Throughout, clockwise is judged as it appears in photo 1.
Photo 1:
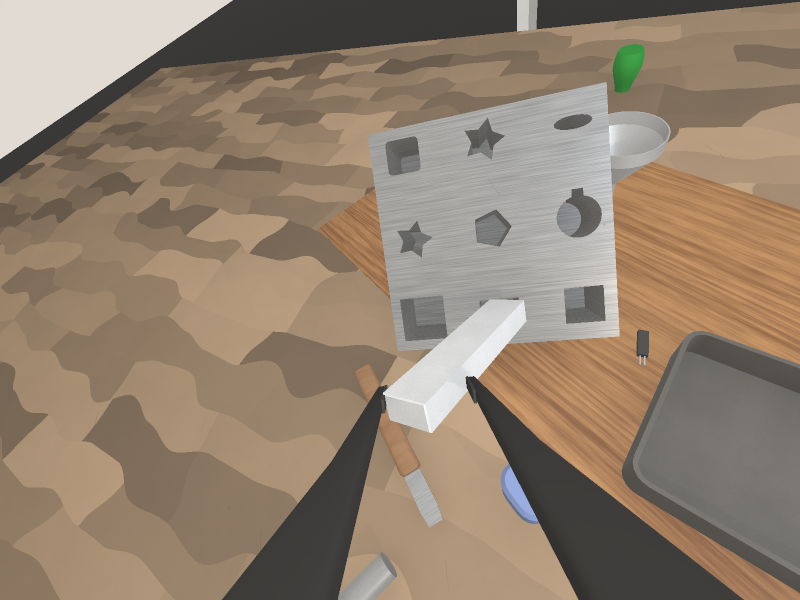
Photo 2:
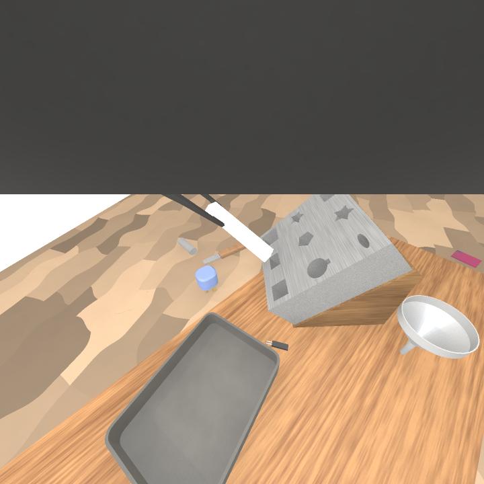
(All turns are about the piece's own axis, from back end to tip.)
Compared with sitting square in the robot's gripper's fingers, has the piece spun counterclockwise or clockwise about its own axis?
Counterclockwise
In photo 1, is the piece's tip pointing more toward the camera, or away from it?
Away
